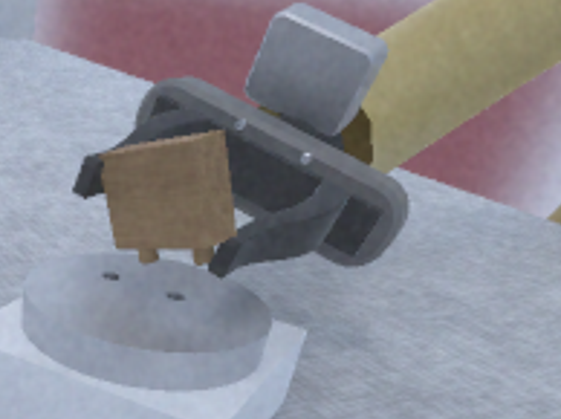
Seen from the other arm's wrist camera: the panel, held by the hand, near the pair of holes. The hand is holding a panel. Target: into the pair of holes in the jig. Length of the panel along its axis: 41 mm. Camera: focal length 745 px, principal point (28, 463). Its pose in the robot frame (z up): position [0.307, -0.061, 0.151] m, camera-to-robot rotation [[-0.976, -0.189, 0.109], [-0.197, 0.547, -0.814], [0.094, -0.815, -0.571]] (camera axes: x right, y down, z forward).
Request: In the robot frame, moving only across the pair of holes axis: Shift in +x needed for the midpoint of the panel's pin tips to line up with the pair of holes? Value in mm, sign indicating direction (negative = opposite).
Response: +10
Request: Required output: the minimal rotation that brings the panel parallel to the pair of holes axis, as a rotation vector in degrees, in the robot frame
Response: [-5, -21, 0]
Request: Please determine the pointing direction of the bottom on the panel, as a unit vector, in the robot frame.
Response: [-0.36, 0.09, -0.93]
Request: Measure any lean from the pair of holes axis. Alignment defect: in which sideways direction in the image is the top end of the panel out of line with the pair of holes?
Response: Left
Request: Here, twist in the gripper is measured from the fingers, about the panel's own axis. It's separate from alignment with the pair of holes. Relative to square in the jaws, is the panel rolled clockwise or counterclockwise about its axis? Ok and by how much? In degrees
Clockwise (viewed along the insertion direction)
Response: 19° clockwise
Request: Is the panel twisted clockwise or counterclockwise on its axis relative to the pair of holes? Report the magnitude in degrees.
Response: 21° clockwise
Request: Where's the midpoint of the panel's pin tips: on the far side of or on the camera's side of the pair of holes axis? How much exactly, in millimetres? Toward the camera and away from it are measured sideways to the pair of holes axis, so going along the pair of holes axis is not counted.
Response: Hard to tell from this view: somewhere between 12 mm to the camera's side and 2 mm to the far side. I'd look again from closer, or from another side.
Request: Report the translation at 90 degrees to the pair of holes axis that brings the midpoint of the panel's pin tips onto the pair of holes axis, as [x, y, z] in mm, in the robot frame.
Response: [10.0, -8.7, 0.0]
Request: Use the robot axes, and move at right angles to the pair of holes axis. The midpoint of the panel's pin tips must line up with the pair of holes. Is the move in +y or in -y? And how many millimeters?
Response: Hard to tell from this view: probably between 17 mm -y and 4 mm -y. A closer look or another angle would help.
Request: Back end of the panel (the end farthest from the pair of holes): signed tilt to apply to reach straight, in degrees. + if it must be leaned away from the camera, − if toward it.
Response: -5°
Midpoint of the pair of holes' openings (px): (143, 286)
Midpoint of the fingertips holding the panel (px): (150, 217)
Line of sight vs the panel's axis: 77°
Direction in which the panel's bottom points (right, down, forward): [0.24, 0.87, 0.42]
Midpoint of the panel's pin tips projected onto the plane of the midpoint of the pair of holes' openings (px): (168, 298)
